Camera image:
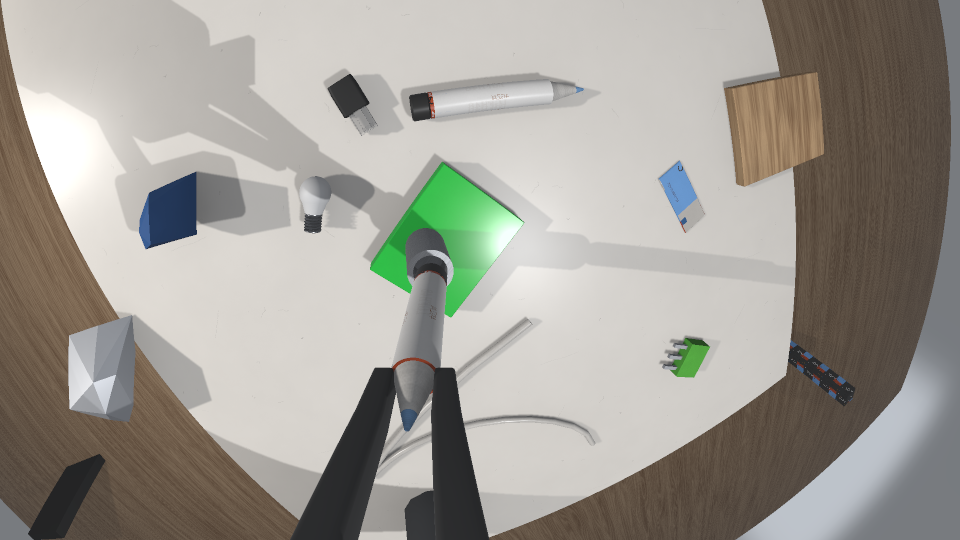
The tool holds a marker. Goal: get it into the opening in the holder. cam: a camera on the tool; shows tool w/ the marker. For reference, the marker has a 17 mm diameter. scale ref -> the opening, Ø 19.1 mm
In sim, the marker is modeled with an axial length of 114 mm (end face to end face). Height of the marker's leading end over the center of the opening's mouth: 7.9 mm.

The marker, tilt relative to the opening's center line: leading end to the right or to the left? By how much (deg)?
right, 8°
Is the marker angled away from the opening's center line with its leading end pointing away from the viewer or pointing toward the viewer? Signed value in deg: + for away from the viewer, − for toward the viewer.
2
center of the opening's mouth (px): [430, 272]
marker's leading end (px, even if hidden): [431, 277]
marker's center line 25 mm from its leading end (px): [427, 297]
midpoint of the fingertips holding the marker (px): [414, 381]
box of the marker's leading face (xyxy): [417, 264, 445, 290]
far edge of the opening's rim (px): [433, 287]
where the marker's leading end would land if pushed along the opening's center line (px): [430, 271]
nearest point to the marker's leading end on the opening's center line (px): [431, 277]
